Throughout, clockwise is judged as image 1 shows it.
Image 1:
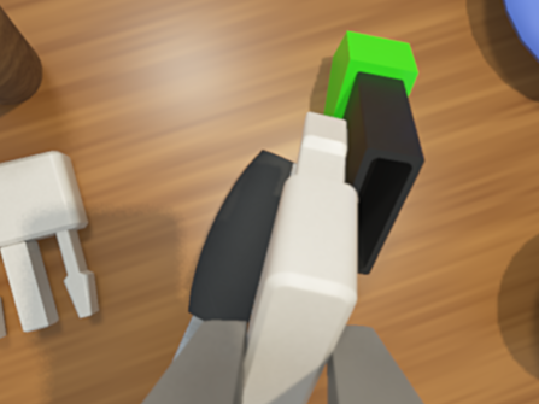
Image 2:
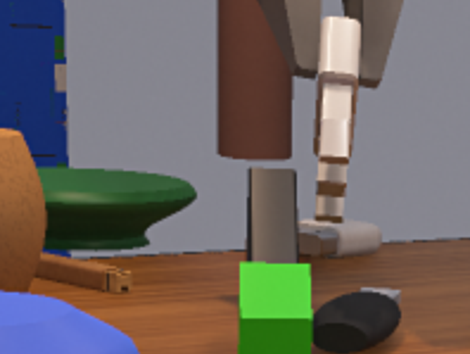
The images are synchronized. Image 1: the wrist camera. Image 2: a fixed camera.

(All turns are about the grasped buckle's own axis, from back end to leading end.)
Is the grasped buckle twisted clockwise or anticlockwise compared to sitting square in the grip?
Clockwise
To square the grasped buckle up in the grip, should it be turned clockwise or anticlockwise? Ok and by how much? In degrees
Anticlockwise, 10°
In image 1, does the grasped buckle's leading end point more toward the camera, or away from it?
Away
